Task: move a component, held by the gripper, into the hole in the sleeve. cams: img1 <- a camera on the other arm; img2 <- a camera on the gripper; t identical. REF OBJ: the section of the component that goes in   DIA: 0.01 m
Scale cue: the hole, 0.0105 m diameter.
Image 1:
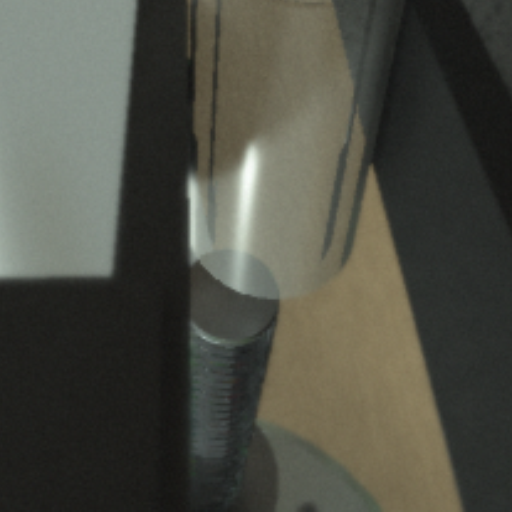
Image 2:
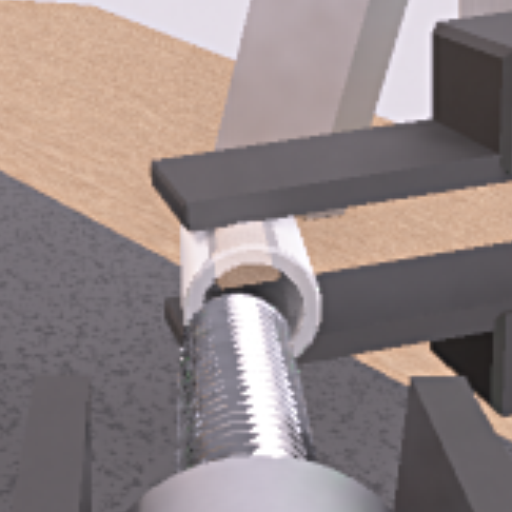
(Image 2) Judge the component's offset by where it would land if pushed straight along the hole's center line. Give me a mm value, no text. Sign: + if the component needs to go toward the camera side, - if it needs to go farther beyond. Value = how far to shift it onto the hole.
-3
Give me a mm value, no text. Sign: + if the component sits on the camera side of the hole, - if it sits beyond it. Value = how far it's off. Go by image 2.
3
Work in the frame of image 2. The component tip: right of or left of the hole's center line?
Left
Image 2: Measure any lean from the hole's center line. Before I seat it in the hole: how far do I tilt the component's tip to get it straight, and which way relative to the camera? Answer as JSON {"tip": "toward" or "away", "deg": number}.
{"tip": "toward", "deg": 2.3}
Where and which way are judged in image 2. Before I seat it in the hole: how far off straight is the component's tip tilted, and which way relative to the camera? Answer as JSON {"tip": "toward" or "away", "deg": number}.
{"tip": "away", "deg": 2.3}
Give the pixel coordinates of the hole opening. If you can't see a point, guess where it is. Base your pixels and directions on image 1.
[269, 223]
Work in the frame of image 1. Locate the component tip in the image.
[229, 293]
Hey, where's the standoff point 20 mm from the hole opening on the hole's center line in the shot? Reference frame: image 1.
[256, 346]
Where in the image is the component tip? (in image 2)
[235, 344]
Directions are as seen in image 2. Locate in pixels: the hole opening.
[252, 313]
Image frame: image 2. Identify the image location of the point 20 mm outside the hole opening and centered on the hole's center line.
[267, 396]
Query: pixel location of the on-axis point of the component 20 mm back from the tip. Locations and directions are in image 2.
[243, 439]
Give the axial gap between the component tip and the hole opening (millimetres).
14
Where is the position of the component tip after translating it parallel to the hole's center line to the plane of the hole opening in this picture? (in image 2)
[228, 289]
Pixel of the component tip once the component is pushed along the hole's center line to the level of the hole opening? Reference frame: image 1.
[236, 200]
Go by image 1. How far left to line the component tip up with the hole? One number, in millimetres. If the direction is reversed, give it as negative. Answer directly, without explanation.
-3
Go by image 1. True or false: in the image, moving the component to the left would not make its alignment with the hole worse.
False
